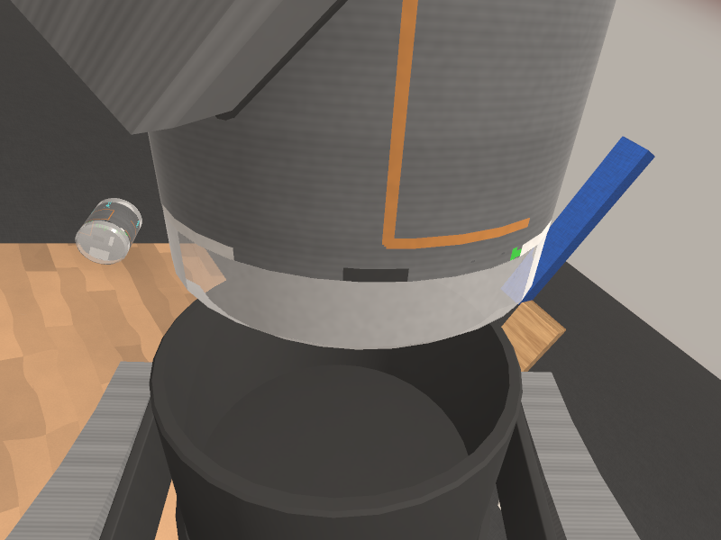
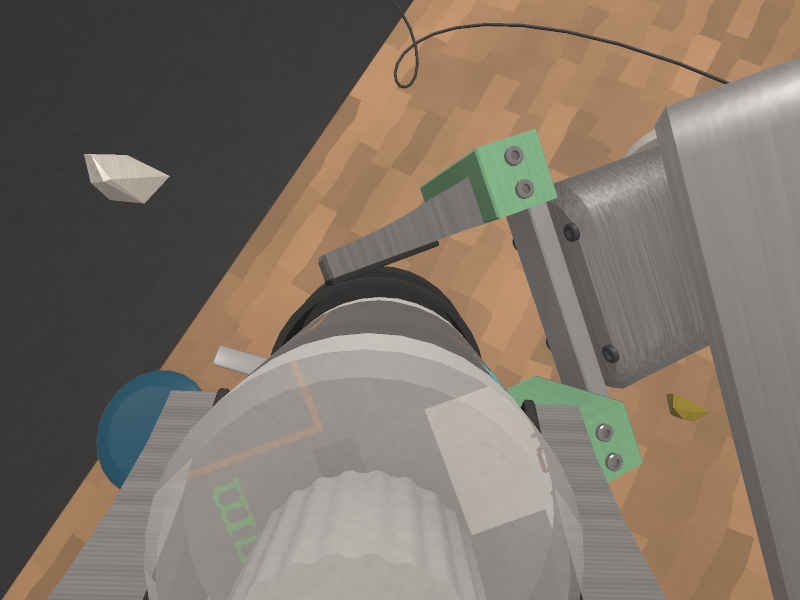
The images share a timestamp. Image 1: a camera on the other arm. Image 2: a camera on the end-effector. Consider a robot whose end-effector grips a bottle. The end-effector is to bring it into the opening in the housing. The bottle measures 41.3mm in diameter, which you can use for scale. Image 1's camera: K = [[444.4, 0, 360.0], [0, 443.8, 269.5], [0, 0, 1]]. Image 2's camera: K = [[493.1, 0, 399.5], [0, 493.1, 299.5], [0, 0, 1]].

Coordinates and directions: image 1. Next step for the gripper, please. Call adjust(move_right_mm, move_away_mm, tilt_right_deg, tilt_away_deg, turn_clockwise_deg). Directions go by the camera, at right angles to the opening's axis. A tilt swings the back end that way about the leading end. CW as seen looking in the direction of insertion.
adjust(-1.5, 1.8, 0, -1, 0)
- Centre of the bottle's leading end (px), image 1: (355, 249)
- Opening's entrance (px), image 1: (340, 340)
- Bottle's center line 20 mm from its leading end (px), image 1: (364, 72)
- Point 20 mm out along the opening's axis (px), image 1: (344, 214)
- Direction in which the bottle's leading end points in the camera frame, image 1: [-0.05, 0.86, 0.51]
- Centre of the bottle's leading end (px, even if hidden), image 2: (380, 399)
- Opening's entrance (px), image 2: (376, 386)
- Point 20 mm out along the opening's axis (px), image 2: (374, 415)
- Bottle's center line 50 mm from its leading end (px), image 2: (366, 549)
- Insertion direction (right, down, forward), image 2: [-0.03, -0.10, 0.99]
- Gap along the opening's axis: 16.2 mm
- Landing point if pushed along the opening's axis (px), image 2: (381, 378)
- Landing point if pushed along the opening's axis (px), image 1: (350, 349)

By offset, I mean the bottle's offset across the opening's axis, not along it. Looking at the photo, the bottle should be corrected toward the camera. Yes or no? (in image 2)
No

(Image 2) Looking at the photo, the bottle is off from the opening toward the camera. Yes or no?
Yes

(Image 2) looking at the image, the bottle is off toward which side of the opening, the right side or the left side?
the right side

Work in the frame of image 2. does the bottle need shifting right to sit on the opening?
no
